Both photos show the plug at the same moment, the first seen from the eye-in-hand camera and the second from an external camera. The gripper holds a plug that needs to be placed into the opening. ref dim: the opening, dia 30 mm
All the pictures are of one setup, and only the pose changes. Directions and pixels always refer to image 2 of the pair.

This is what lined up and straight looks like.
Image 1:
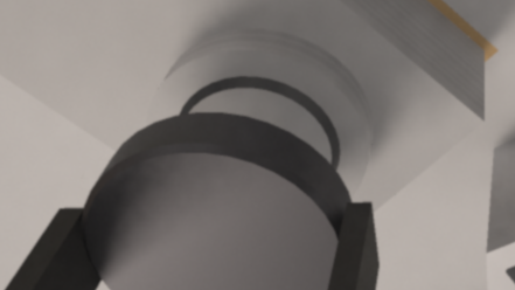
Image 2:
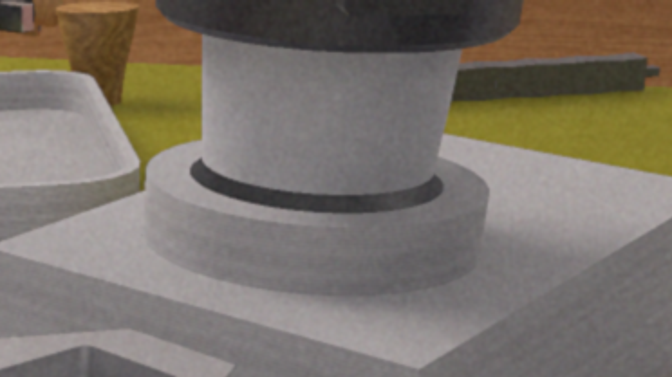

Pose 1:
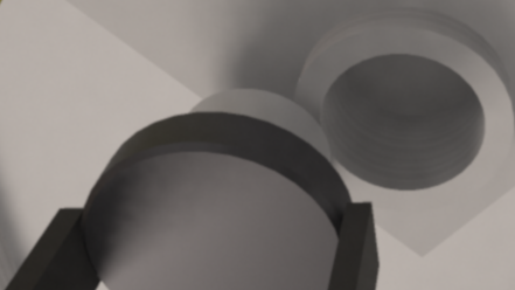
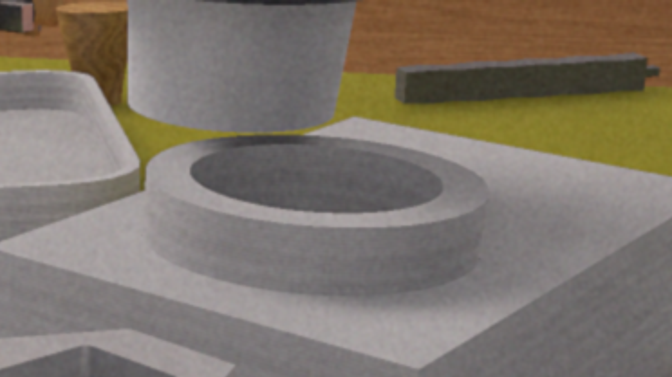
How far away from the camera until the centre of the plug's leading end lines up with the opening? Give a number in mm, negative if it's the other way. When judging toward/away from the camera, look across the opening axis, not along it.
-24.9
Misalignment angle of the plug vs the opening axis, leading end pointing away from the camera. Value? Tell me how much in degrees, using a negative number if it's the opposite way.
0
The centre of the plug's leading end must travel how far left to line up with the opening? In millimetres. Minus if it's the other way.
-11.4
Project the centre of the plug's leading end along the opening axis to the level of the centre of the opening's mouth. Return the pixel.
(229, 121)

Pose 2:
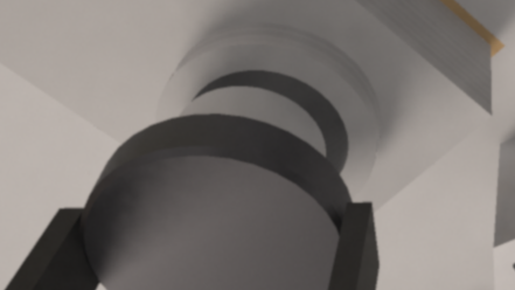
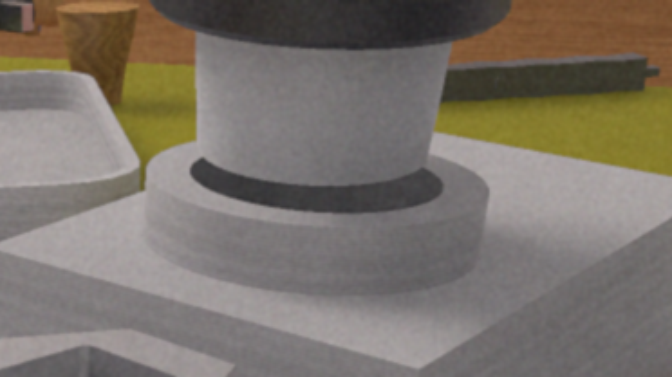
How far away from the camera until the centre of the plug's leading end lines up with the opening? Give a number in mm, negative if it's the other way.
-2.4
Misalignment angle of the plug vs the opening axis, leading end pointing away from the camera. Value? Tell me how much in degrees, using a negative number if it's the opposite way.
3
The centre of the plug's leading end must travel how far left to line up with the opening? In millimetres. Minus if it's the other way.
-0.8
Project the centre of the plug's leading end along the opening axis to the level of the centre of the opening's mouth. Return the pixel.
(308, 170)

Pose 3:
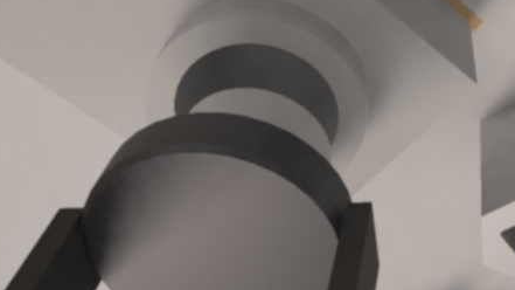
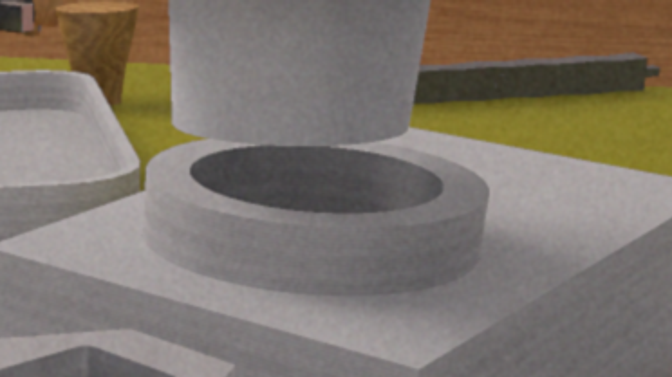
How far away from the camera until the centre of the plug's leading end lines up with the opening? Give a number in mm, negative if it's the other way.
1.4
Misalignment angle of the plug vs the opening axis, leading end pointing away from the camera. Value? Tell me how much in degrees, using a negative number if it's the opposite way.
-3
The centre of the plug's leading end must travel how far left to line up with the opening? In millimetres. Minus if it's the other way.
-3.7
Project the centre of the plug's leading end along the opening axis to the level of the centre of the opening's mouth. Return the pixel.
(283, 177)
